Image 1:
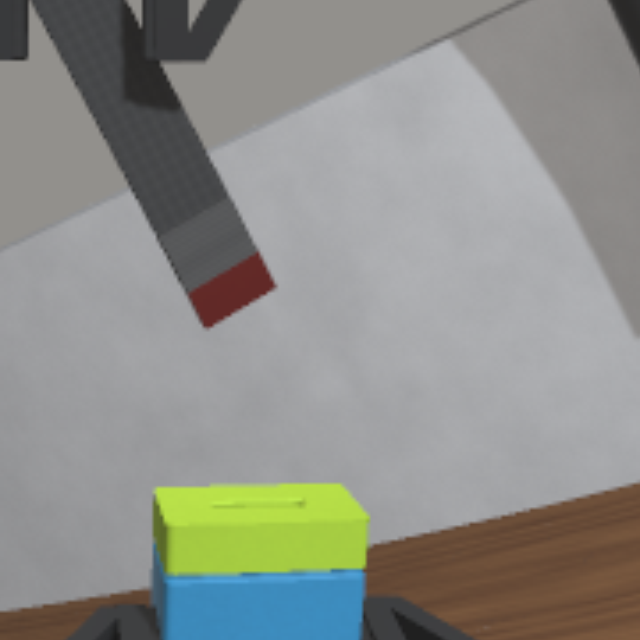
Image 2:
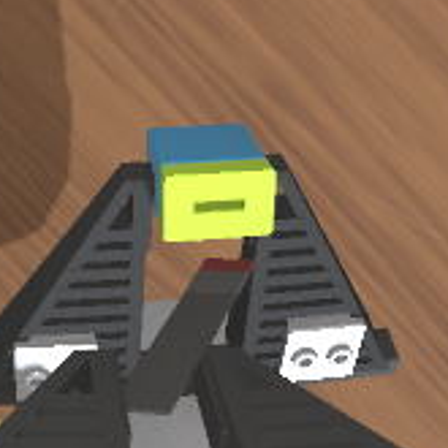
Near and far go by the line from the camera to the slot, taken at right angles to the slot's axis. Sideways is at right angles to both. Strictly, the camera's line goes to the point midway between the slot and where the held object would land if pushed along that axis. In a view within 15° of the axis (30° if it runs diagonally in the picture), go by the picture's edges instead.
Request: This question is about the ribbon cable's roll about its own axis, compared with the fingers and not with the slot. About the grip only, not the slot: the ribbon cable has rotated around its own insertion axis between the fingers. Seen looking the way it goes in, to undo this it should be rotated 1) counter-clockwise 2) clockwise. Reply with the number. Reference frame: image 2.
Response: 2

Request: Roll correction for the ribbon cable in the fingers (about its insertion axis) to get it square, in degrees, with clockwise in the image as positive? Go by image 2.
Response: 15°

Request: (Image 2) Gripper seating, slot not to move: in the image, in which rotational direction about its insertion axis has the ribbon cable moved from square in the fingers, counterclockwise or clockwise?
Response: Counterclockwise

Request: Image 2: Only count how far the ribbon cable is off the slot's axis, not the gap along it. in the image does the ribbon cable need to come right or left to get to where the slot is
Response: right

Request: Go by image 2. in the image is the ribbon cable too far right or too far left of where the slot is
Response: too far left

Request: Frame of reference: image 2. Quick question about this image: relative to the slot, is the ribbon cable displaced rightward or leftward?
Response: It's displaced leftward.

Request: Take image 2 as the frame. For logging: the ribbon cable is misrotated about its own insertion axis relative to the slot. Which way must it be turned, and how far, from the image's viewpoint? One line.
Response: clockwise 10 degrees

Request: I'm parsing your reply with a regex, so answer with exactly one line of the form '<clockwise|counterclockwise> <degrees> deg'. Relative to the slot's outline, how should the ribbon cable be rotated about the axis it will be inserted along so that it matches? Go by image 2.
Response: clockwise 10 deg

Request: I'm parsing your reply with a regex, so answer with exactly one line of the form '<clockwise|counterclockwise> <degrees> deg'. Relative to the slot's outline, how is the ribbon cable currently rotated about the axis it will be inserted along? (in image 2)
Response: counterclockwise 10 deg

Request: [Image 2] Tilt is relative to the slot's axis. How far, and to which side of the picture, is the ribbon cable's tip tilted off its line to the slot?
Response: 26° to the right
